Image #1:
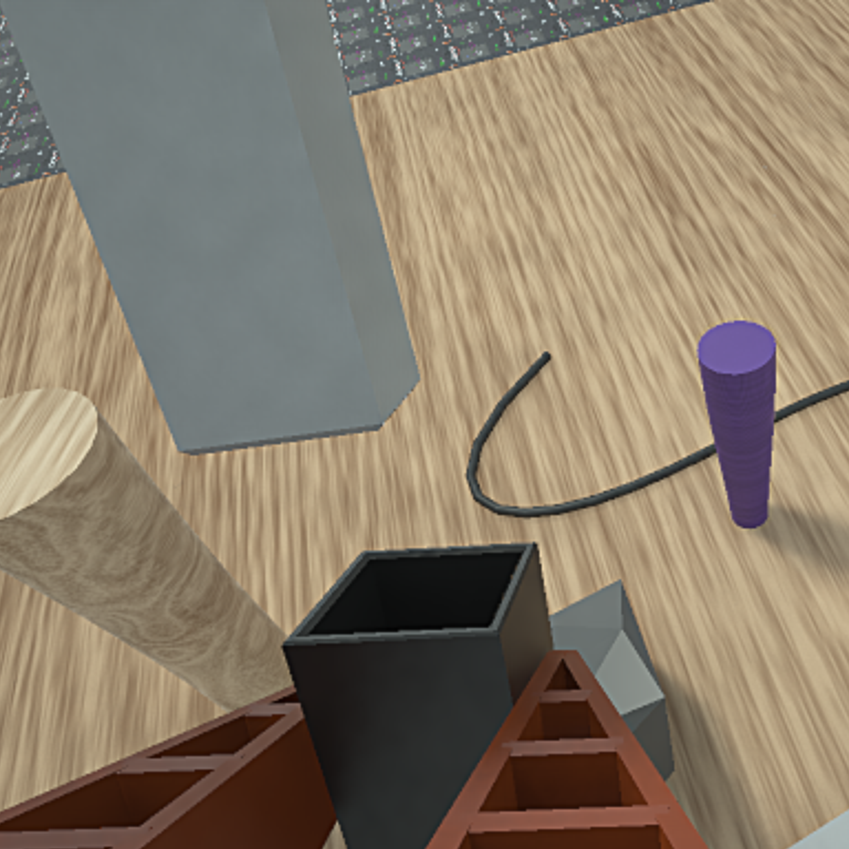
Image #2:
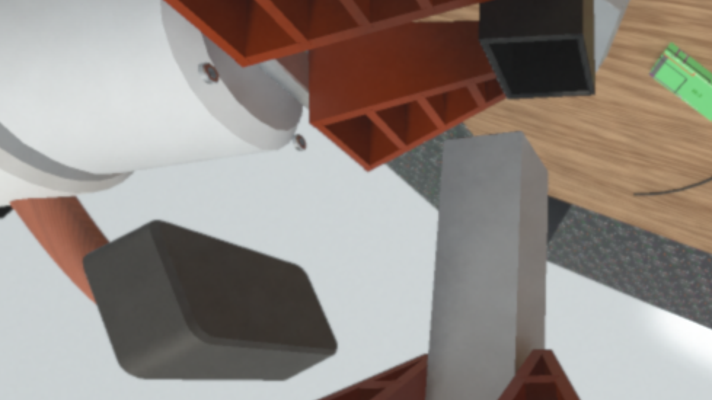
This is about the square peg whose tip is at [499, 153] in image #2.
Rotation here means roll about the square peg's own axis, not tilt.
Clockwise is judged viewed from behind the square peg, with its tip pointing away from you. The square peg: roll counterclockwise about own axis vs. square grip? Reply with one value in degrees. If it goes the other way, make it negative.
6
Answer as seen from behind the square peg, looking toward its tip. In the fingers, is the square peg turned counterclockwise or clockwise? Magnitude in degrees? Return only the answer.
6° counterclockwise
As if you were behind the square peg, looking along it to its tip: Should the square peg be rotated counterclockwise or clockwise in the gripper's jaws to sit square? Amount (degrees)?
6° clockwise
